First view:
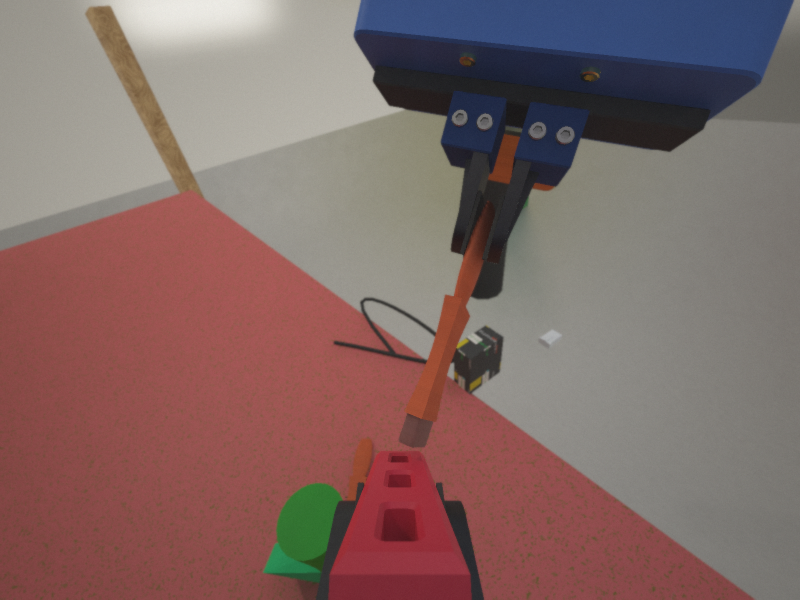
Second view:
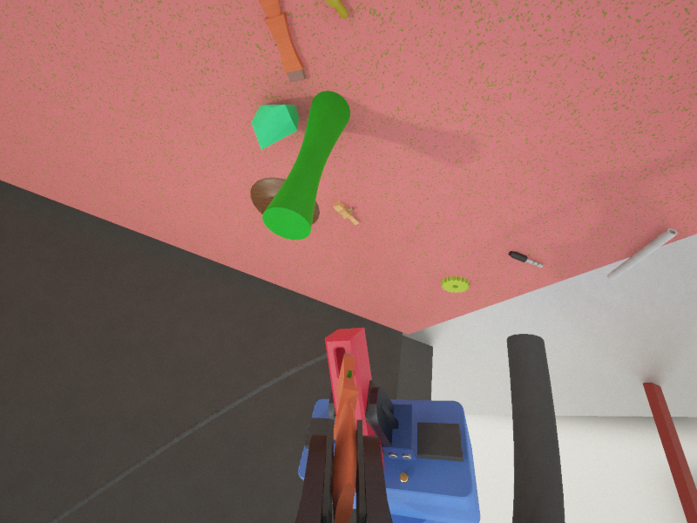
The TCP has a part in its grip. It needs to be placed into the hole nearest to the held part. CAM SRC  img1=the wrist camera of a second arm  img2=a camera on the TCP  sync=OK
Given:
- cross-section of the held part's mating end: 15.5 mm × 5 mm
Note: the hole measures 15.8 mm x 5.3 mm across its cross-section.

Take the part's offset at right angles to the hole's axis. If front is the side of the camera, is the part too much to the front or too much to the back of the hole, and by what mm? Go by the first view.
Too much to the front, 1.3 mm.

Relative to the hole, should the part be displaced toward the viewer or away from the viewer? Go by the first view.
Away from the viewer

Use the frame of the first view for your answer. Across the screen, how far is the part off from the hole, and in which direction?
3.8 mm to the right

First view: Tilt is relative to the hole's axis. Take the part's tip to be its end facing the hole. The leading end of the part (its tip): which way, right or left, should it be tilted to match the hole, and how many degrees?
Right, 20°

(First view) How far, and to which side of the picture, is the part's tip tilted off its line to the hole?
20° to the left
